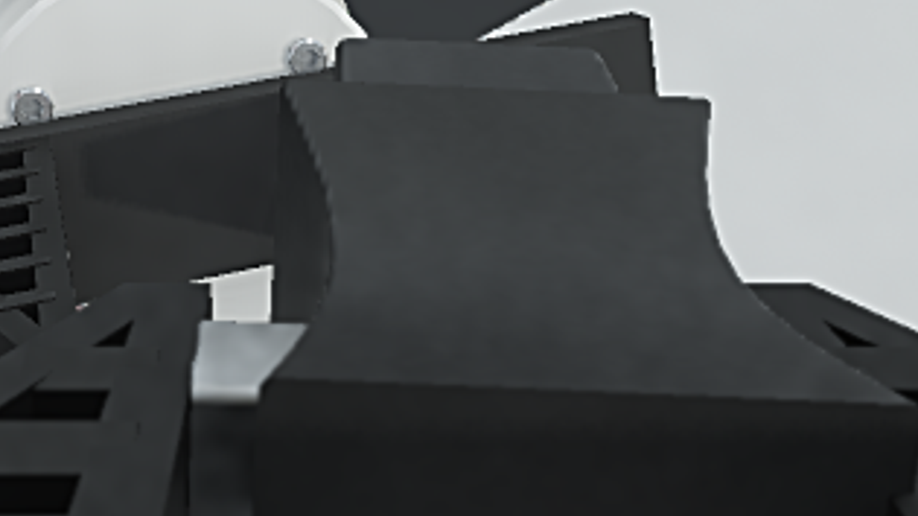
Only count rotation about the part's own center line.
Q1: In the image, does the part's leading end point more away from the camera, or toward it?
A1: Away

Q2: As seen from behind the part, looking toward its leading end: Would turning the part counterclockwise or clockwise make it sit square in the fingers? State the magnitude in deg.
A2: Counterclockwise, 3°

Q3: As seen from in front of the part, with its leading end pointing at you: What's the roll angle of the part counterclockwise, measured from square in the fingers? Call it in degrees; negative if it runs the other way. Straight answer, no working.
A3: 3
